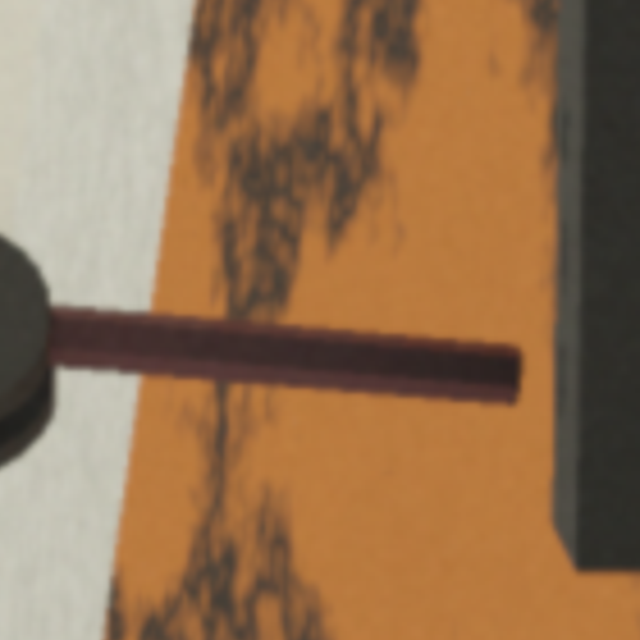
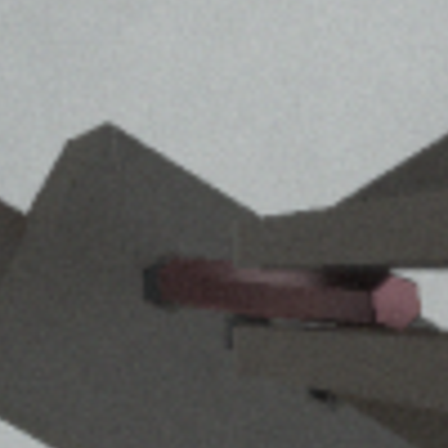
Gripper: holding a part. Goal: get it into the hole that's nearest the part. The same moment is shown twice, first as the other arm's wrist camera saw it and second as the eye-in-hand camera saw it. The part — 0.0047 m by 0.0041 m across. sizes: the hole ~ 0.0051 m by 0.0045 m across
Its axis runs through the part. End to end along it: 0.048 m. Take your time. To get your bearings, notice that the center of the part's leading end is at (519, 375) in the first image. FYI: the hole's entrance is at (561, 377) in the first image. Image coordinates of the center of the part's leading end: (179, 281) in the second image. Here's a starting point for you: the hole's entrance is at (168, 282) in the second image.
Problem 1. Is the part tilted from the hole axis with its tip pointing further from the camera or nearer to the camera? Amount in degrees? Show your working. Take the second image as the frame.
Tip at (179, 281)
30 mm back along its center line: (301, 293)
If it were straight, that would be at (286, 258)
The difference has a component of 8.6 px further from the camera
At about 11.64 px/mm, that's 8.6 / 11.64 = 0.7 mm
Its rear end leans asin(0.7 / 30) = 1° that way, so its tip points nearer to the camera
=> nearer, 1°
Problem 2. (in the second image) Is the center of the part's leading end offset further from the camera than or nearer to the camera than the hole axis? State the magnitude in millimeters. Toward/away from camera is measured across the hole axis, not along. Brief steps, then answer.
The second image: tip at (179, 281), hole at (168, 282)
The first image: tip at (519, 375), hole at (561, 377)
Let g be the gap along the axis, d the offset away from the second image's camera, and s the offset downward in the second image
s ≈ 0.1 mm
In the second image it looks 1.0 mm out along the axis: 0.29 g + 0.96 d = 1.0
In the first image it looks 3.2 mm out along the axis: 1.0 g + 0.04 d - 0.05 s = 3.2
Solving: g = 3.2 mm, d = 0.1 mm
=> further, 0.1 mm
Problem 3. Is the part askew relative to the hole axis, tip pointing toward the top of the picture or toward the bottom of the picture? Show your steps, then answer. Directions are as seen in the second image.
Tip at (179, 281)
30 mm back along its center line: (301, 293)
If it were straight, that would be at (286, 258)
The difference has a component of 37.4 px toward the bottom of the picture
At about 12.39 px/mm, that's 37.4 / 12.39 = 3.0 mm
Its rear end leans asin(3.0 / 30) = 6° that way, so its tip points toward the top of the picture
=> up
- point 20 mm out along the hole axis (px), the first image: (292, 376)
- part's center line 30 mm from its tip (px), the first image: (108, 340)
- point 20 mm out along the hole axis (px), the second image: (234, 268)
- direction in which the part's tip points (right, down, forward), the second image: [-0.38, -0.06, 0.92]
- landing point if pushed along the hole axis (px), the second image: (169, 283)
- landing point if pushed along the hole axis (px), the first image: (561, 375)
